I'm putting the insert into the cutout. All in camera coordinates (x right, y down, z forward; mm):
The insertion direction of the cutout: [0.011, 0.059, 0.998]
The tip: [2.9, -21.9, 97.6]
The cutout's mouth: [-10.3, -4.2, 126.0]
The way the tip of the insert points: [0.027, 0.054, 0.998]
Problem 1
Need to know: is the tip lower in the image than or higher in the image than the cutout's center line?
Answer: Higher
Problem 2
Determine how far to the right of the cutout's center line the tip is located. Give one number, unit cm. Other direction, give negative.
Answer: +1.3
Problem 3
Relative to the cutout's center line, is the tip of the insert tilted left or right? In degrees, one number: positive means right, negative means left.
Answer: +1
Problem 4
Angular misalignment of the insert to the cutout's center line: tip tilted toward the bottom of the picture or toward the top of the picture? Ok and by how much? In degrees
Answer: 0°
